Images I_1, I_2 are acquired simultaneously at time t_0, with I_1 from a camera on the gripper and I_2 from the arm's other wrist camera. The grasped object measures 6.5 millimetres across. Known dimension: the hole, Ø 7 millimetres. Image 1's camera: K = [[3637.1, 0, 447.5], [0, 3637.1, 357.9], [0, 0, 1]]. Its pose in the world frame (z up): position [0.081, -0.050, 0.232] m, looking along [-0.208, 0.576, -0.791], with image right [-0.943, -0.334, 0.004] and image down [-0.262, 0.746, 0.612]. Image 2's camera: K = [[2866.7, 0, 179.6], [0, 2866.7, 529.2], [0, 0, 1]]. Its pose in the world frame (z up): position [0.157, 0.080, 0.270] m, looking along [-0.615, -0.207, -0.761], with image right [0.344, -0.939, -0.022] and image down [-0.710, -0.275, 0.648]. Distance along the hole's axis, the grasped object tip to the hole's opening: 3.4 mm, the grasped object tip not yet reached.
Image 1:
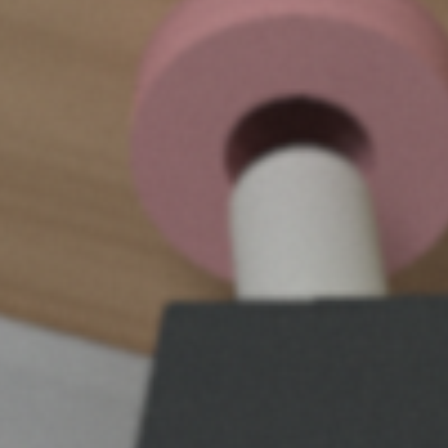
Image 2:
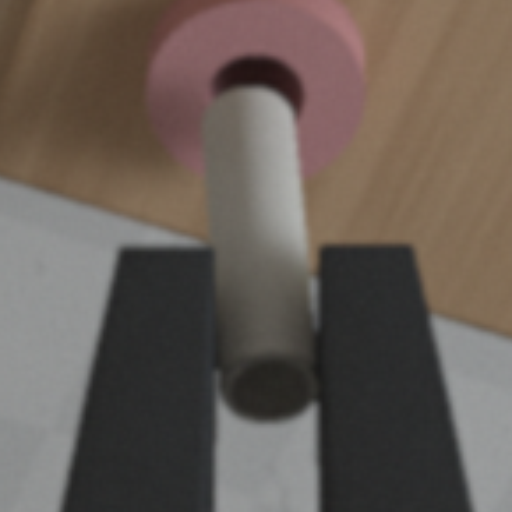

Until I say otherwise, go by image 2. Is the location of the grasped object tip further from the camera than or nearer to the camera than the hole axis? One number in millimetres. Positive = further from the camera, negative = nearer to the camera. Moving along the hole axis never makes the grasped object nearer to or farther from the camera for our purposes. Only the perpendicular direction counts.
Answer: 0.1
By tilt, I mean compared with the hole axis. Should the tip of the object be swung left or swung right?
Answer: It should be swung right.
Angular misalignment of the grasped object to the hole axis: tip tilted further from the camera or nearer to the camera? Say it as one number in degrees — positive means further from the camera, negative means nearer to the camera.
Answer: -6
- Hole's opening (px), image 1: (299, 158)
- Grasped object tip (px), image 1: (301, 211)
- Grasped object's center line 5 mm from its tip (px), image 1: (309, 271)
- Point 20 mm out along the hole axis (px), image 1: (286, 433)
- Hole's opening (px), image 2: (255, 96)
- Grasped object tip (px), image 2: (247, 124)
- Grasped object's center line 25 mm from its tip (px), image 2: (268, 368)
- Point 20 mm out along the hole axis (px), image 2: (255, 259)
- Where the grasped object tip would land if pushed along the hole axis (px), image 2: (247, 98)
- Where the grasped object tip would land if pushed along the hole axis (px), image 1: (303, 168)
